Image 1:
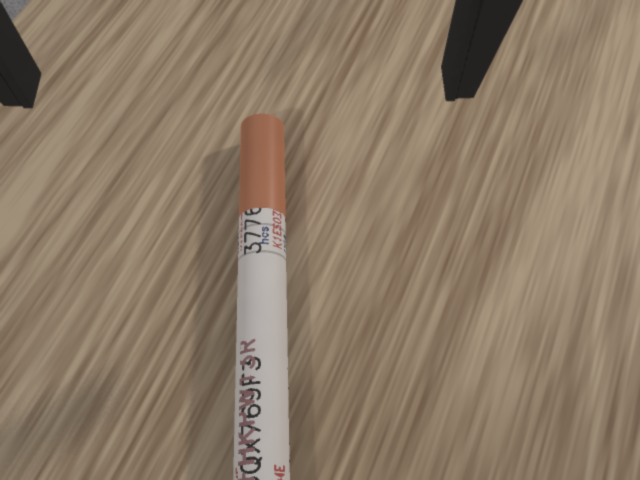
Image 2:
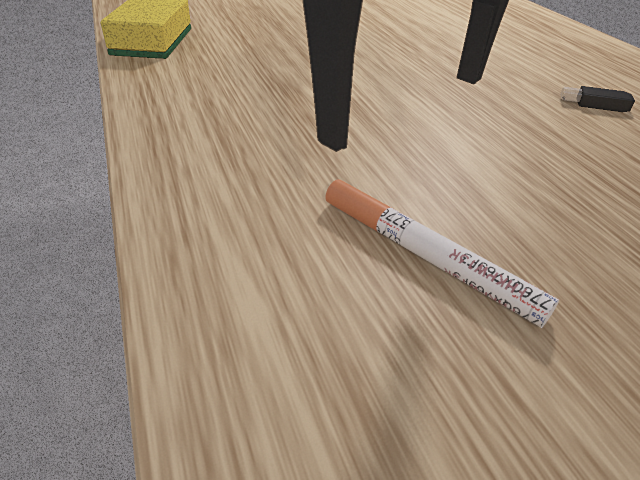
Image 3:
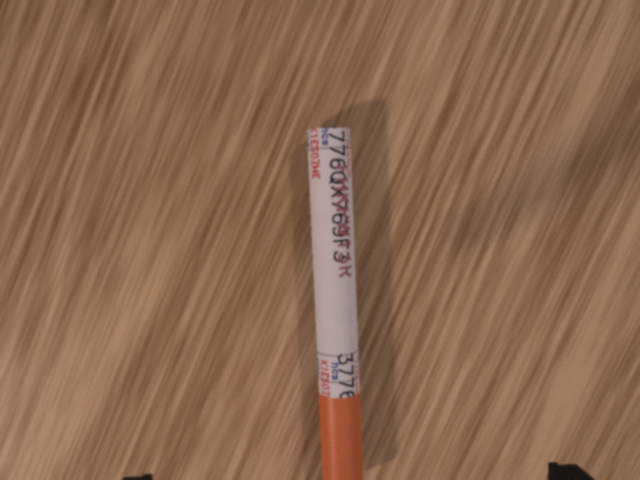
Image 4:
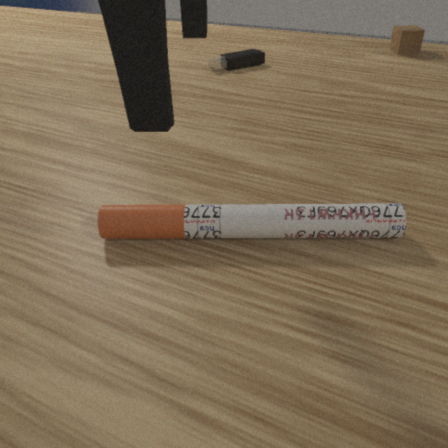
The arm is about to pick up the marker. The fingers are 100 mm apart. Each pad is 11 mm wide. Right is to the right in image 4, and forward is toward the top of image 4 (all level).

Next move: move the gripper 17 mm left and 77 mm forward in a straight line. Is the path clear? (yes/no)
yes
